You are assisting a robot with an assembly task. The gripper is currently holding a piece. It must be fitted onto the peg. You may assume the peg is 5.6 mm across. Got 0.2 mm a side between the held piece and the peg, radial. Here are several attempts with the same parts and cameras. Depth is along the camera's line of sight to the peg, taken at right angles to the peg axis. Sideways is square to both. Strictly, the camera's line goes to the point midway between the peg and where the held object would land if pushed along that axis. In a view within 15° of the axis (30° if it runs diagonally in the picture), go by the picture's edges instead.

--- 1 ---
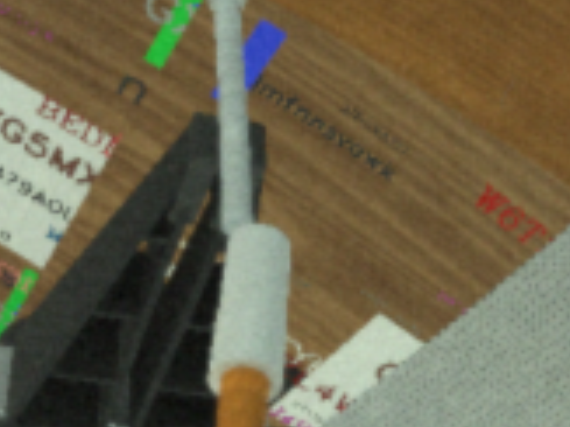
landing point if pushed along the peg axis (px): [258, 227]

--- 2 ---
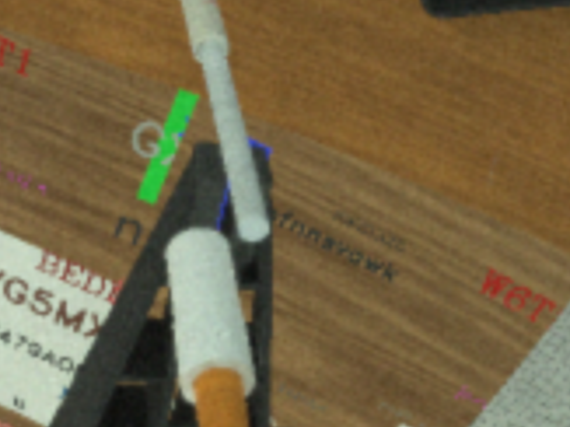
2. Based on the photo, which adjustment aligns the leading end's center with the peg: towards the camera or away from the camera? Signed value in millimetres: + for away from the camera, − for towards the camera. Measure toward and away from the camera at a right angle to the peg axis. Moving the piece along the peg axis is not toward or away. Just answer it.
0
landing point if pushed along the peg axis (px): [196, 241]

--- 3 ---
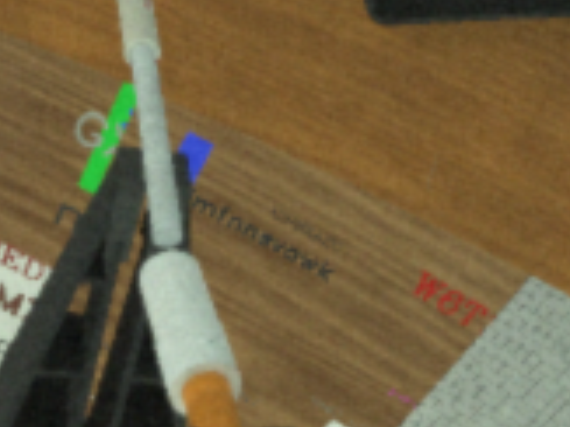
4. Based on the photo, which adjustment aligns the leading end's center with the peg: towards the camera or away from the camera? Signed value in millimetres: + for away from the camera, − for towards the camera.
-3
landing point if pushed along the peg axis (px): [166, 248]

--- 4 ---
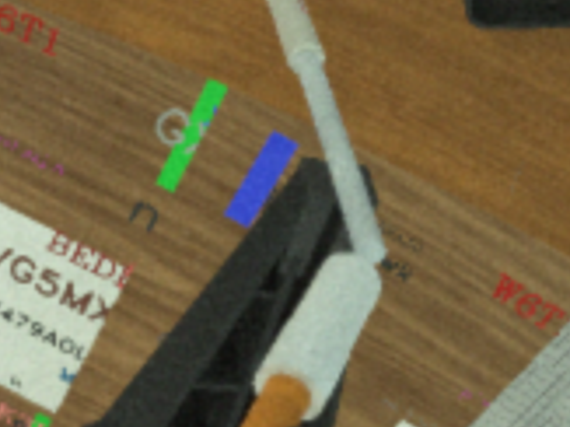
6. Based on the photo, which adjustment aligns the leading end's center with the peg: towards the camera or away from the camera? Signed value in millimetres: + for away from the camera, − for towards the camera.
0
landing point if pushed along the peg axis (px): [346, 260]

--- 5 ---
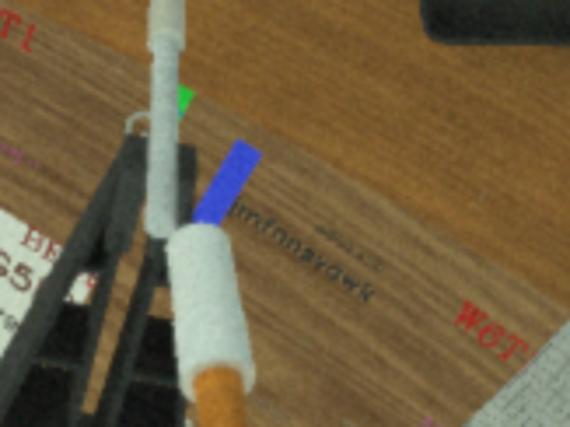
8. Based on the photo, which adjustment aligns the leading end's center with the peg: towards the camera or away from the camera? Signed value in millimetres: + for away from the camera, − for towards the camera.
-1
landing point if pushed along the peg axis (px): [197, 233]

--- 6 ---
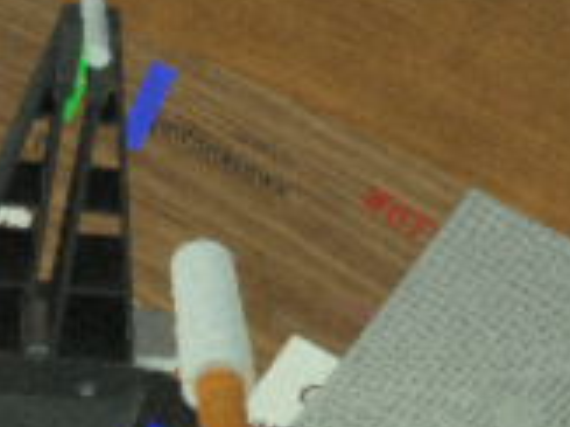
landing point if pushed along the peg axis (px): [166, 56]

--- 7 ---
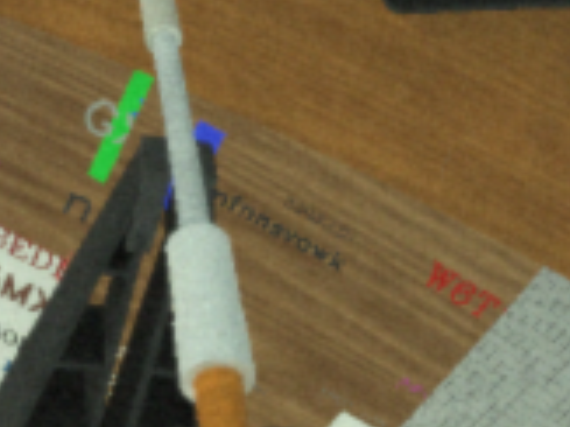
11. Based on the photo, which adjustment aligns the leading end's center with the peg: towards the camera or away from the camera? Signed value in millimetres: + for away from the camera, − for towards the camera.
0
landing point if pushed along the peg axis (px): [195, 227]
